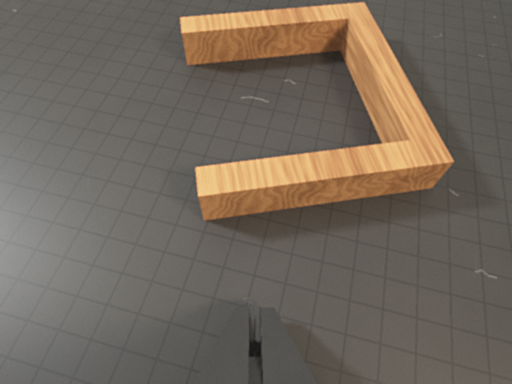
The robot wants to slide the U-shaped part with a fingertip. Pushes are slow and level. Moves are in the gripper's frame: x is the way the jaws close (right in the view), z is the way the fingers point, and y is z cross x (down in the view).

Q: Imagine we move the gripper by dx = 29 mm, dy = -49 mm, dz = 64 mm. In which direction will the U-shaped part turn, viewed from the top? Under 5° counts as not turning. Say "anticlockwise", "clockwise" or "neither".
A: neither
